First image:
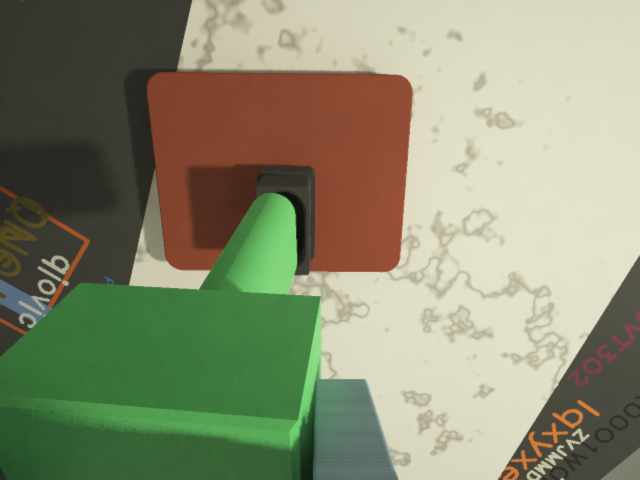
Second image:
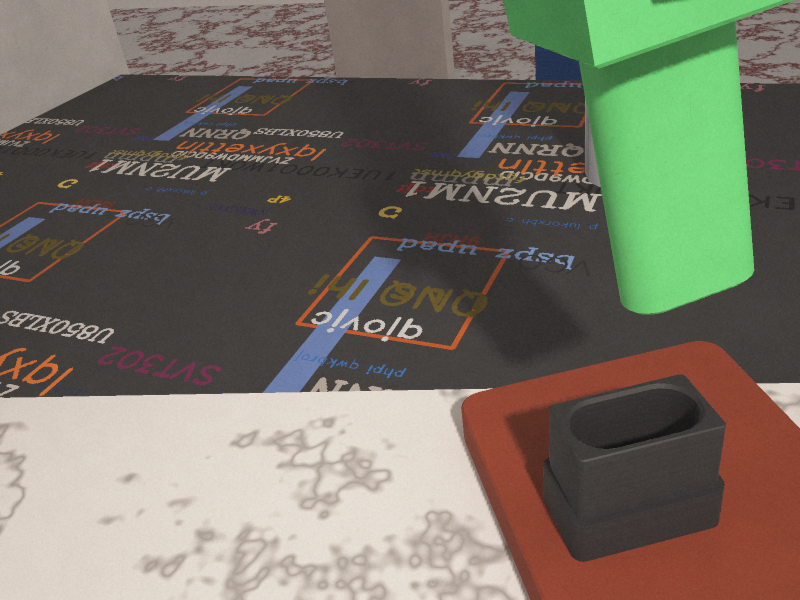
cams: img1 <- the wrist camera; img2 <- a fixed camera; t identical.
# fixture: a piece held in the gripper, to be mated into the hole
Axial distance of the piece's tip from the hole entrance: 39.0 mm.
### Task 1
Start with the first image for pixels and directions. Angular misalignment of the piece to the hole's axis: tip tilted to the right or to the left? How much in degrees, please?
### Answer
right, 4°
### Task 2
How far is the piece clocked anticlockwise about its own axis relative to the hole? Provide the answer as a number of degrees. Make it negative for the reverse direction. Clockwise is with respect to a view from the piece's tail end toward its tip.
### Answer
1
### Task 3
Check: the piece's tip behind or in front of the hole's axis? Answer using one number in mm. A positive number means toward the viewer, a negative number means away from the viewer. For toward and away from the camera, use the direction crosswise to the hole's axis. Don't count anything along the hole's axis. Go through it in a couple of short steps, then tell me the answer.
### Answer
The first image: tip at (275, 236), hole at (283, 232)
The second image: tip at (686, 287), hole at (634, 414)
Let g be the gap along the axis, d the offset away from the first image's camera, and s the offset to the right in the first image
s ≈ -2.5 mm
In the first image it looks 2.0 mm out along the axis: 0.33 g + 0.94 d + 0.02 s = 2.0
In the second image it looks 32.3 mm out along the axis: 0.74 g - 0.15 d - 0.65 s = 32.3
Solving: g = 39.1 mm, d = -11.5 mm
Final answer: 11.5
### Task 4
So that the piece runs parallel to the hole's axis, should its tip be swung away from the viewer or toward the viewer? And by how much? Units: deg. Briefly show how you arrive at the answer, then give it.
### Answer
If it were straight, the piece would be seen about 20° from end-on
It's seen about 30° from end-on
Its tail end leans 30 - 20 = 10° away from the viewer, so its tip points toward the viewer
Final answer: away, 10°
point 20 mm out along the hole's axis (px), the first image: (279, 248)
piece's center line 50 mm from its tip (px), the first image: (235, 328)
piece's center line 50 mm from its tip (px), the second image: (662, 92)
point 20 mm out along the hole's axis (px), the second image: (638, 357)
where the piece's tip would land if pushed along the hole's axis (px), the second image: (675, 406)
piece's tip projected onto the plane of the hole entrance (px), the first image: (283, 207)
